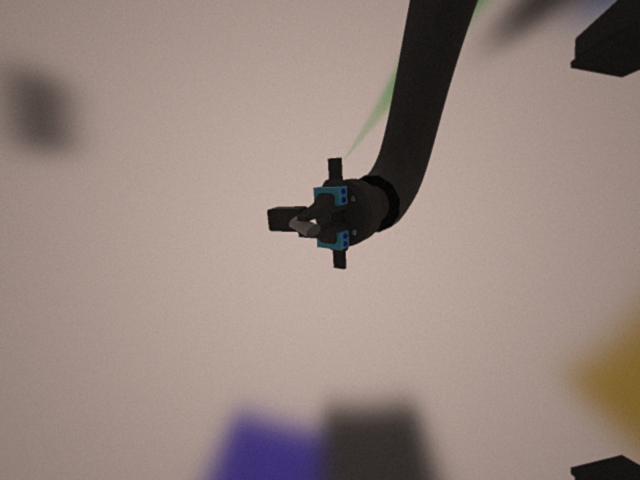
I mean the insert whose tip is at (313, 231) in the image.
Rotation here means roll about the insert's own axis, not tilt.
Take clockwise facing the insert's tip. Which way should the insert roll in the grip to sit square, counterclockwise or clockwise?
clockwise
